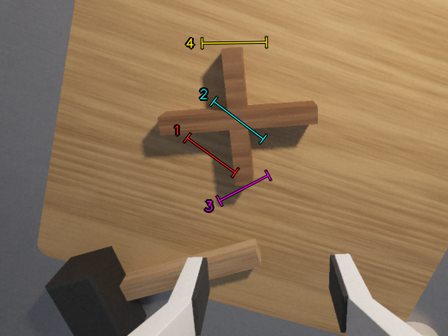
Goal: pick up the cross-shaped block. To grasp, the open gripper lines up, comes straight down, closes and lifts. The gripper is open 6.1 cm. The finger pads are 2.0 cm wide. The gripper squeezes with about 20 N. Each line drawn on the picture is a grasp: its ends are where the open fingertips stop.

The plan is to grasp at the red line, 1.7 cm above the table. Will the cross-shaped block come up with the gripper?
No
